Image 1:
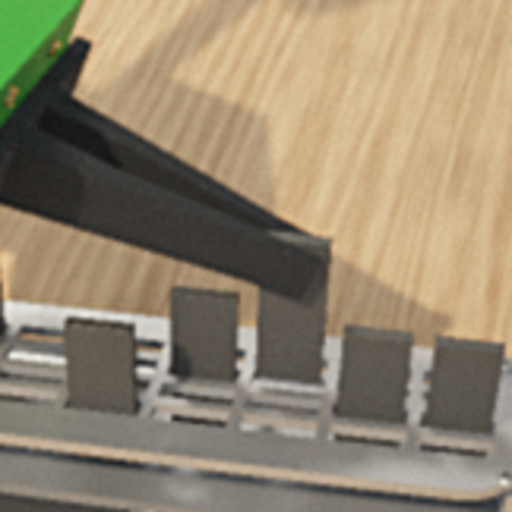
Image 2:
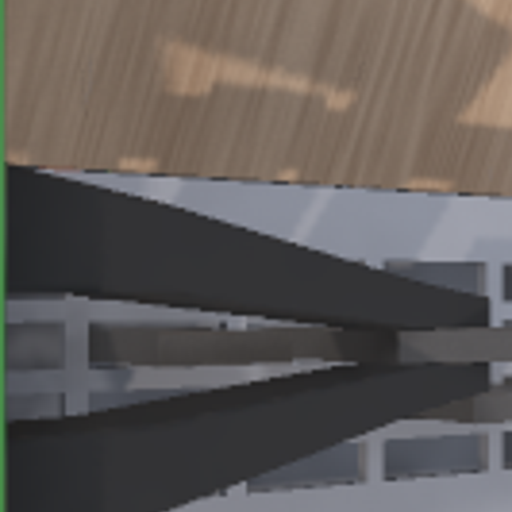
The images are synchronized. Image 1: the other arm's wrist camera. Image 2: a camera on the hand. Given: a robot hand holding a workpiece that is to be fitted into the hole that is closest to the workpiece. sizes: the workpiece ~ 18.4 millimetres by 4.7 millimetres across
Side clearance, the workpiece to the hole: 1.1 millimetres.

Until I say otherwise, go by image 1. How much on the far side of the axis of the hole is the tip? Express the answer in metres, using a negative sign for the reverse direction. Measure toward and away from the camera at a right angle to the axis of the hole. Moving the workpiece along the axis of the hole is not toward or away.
0.0001
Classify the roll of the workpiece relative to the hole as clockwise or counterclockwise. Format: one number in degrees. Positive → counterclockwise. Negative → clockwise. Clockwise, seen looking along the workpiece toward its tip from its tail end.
0
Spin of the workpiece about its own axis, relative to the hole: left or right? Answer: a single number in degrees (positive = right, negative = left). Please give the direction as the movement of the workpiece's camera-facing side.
0
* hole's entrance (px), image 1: (287, 382)
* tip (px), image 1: (288, 375)
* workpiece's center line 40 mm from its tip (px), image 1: (295, 250)
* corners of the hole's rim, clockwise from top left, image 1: (253, 370), (326, 379), (323, 393), (249, 385)
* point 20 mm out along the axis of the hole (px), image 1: (291, 322)
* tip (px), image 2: (314, 341)
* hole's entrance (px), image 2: (308, 341)
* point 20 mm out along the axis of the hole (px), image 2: (367, 344)
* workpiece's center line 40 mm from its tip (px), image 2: (444, 345)
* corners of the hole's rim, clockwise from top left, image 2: (246, 320), (366, 320), (366, 361), (246, 365)
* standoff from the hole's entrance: 0.0021 m
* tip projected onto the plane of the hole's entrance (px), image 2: (308, 341)
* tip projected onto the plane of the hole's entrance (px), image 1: (288, 381)
